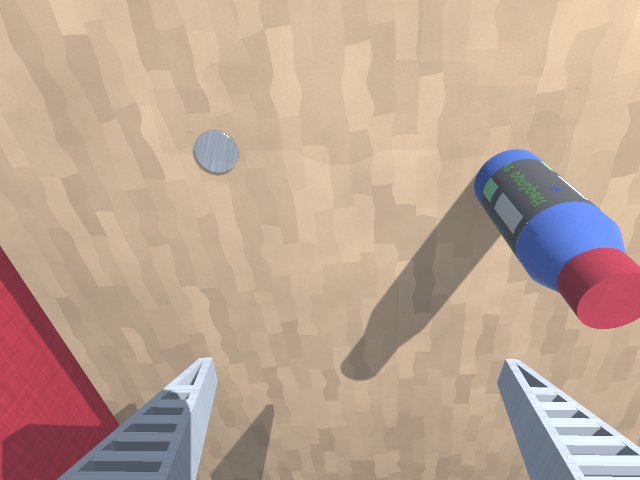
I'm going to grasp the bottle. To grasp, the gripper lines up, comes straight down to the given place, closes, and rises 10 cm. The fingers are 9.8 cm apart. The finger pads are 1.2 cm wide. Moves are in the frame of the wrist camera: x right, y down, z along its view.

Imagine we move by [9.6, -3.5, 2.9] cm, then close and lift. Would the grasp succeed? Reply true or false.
true

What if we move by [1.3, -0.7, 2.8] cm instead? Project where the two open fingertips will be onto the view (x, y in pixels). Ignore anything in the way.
[264, 332] and [502, 333]

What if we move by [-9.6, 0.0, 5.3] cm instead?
[44, 333] and [247, 334]

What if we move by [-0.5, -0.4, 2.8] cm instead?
[219, 338] and [456, 339]

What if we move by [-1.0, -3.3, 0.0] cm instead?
[185, 274] and [470, 274]

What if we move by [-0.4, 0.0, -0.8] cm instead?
[195, 377] and [498, 379]

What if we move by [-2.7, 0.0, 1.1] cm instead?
[150, 359] and [413, 361]

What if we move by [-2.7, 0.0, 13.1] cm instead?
[226, 306] and [372, 306]

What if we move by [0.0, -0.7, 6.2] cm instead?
[247, 315] and [444, 315]
